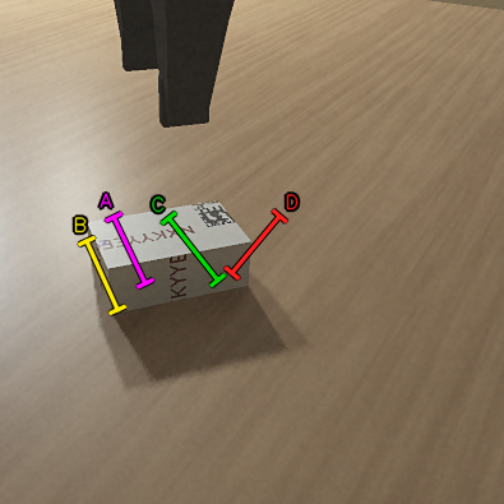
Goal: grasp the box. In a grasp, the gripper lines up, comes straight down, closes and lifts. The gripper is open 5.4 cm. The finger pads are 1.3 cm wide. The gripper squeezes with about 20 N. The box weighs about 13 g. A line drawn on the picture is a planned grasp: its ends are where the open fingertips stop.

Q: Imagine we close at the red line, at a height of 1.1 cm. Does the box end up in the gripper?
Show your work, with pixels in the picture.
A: Open fingertips: [232, 273] and [279, 216]
Way in: a finger hits the box at [216, 246].
Answer: No.
